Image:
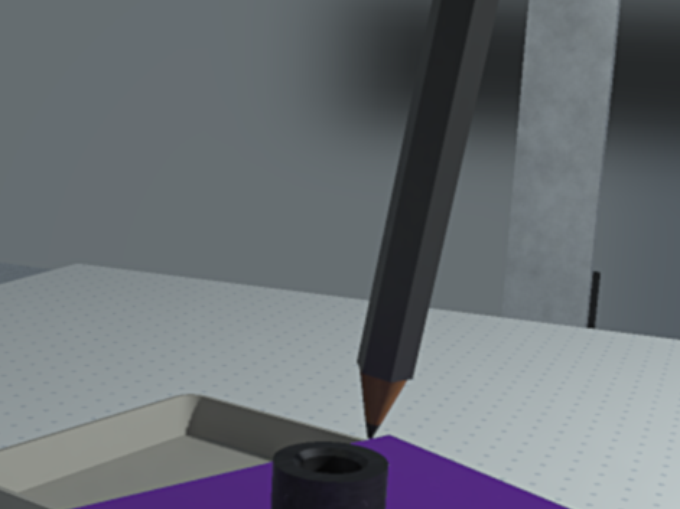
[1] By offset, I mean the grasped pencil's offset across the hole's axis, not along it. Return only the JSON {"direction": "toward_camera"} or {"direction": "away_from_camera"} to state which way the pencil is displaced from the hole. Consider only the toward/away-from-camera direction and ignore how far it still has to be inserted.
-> {"direction": "away_from_camera"}
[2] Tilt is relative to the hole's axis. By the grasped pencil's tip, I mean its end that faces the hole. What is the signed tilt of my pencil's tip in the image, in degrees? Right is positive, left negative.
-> -8°
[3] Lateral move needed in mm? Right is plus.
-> -5.2 mm
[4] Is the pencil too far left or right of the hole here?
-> right
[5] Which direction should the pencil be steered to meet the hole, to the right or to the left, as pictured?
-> It should be steered to the left.
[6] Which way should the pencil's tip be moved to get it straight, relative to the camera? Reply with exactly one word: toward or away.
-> toward
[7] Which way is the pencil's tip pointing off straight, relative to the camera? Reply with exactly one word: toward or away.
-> away
